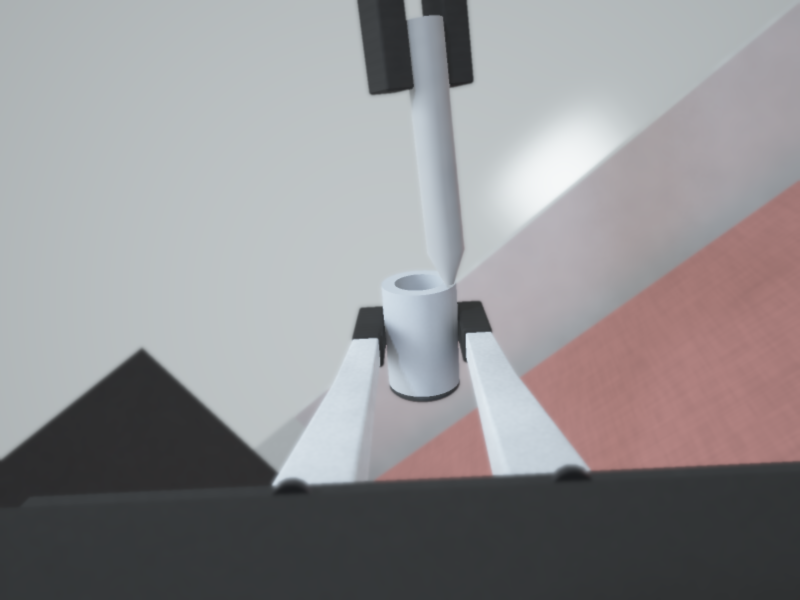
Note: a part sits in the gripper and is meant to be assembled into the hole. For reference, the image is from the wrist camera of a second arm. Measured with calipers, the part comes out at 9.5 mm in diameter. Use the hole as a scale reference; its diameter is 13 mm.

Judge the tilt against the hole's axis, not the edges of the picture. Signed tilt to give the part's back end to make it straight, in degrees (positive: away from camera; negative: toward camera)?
-5°
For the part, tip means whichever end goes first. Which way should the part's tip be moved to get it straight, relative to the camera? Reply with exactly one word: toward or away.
away
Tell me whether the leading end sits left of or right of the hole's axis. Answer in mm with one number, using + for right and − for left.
7.9
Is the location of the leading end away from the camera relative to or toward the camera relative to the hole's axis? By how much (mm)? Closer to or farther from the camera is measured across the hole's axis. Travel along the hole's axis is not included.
Toward, 6.0 mm
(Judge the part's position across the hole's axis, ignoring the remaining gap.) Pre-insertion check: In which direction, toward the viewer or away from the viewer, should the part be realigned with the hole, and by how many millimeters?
Away from the viewer, 6.0 mm
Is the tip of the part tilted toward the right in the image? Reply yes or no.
yes
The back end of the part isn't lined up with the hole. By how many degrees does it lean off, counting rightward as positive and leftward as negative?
-3°
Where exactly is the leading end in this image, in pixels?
(449, 283)
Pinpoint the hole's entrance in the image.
(418, 282)
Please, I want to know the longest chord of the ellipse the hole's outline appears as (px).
49 px
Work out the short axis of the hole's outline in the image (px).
16 px
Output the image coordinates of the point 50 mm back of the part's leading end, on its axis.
(427, 75)
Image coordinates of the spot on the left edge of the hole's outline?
(394, 283)
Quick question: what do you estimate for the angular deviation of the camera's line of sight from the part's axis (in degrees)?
76°
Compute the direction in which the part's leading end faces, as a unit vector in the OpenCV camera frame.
[0.12, 0.96, 0.27]
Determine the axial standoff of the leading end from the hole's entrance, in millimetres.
1.2 mm
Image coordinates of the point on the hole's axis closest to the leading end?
(418, 277)
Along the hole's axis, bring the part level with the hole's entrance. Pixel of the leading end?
(449, 288)
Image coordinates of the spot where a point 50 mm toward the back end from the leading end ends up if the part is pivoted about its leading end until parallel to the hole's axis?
(441, 73)
